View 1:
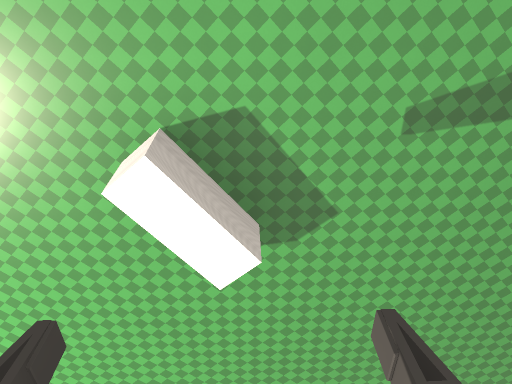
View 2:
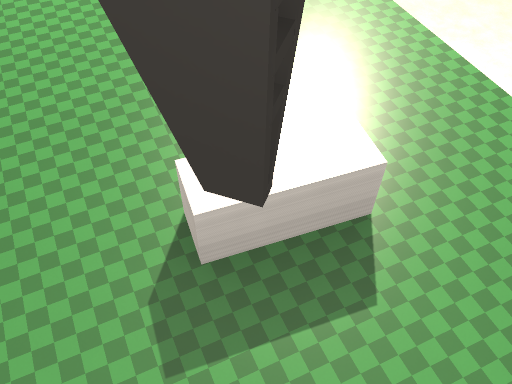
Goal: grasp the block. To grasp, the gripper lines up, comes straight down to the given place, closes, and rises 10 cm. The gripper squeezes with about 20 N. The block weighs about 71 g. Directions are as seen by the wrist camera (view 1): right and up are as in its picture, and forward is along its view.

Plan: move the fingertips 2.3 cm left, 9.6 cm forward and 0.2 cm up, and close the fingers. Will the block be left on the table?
Yes.

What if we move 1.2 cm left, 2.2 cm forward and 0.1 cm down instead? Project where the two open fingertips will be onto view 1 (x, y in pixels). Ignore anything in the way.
(61, 313) and (322, 304)

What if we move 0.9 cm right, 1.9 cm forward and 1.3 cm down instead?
(114, 347) and (379, 338)
